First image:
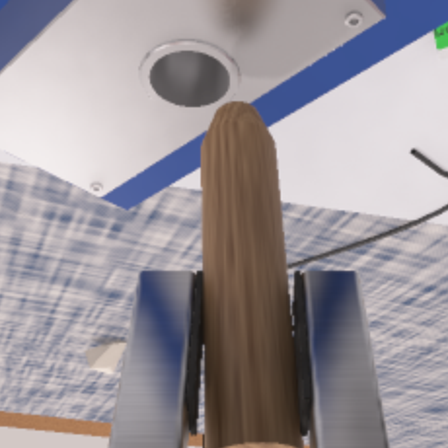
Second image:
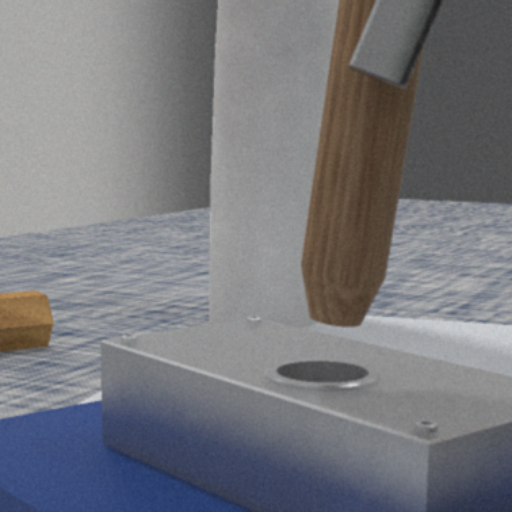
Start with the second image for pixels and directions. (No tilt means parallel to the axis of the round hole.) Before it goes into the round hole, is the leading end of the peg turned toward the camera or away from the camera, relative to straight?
away
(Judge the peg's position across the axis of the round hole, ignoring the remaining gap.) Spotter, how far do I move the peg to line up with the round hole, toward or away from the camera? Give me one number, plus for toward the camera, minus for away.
-12.2 mm
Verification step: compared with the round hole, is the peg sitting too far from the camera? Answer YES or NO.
NO
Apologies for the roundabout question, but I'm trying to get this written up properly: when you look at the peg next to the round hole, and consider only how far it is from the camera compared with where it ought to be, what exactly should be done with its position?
Move it farther from the camera
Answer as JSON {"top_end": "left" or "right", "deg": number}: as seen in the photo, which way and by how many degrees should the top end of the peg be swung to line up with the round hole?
{"top_end": "left", "deg": 7}
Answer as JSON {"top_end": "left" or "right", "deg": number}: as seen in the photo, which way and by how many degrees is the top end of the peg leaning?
{"top_end": "right", "deg": 7}
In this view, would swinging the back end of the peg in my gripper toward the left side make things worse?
No
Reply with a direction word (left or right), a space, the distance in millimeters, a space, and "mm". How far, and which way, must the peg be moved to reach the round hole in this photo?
left 2.6 mm
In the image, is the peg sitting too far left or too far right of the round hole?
Right
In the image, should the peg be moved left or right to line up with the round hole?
Left
